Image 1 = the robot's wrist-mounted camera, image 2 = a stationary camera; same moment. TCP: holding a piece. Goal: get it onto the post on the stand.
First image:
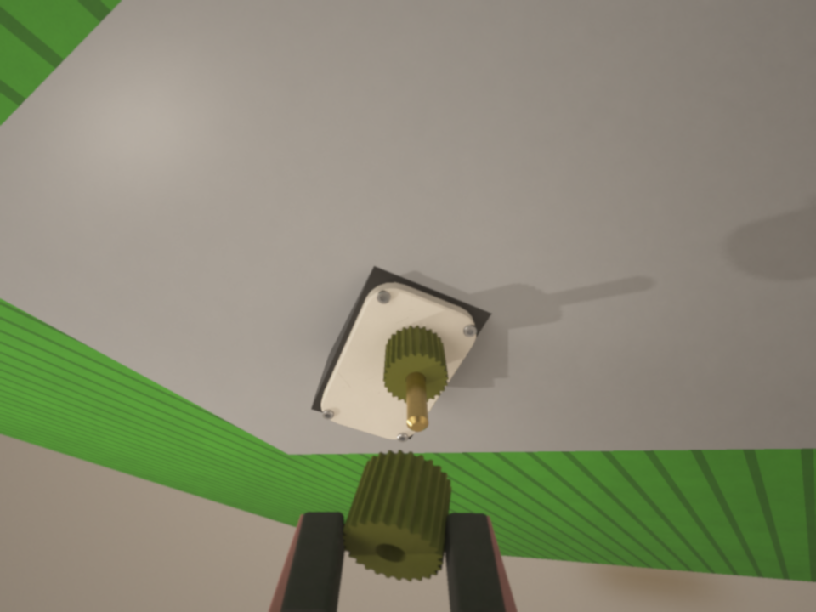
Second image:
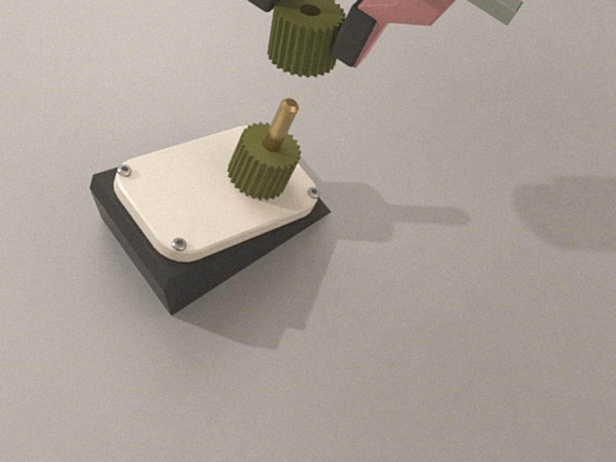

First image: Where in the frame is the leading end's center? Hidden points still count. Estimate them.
[407, 480]
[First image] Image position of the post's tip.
[417, 427]
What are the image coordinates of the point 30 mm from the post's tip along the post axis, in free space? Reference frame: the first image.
[421, 513]
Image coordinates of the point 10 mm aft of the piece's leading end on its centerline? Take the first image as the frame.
[399, 513]
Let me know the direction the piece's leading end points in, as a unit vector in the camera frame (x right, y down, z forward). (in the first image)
[0.20, -0.50, 0.85]
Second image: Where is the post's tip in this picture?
[291, 102]
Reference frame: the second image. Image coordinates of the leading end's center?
[301, 57]
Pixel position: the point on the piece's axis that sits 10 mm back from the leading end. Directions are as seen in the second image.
[305, 34]
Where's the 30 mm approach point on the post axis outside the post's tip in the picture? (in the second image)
[318, 43]
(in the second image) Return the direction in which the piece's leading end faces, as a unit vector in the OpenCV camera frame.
[-0.16, 0.70, 0.69]
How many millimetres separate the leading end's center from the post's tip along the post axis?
20.3 mm
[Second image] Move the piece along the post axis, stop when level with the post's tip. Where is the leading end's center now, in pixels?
[283, 96]
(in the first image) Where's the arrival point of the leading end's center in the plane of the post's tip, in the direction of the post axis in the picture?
[406, 426]
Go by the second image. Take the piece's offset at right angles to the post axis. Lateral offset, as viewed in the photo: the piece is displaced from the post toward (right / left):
Left
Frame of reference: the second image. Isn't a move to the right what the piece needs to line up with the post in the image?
Yes
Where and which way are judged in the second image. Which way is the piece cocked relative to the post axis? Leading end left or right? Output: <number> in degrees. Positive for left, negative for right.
-12
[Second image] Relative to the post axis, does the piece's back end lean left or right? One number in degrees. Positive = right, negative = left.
-12
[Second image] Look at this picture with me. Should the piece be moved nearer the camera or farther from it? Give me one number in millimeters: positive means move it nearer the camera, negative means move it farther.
+1.1 mm
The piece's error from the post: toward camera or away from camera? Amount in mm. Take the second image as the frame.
Away from camera, 1.1 mm.
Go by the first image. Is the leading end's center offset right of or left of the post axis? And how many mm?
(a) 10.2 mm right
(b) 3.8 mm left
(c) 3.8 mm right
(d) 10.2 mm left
b
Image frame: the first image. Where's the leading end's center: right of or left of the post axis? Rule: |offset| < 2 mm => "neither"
Left
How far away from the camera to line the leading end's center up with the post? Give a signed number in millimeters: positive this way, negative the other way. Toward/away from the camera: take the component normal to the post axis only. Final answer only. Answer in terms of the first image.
0.5
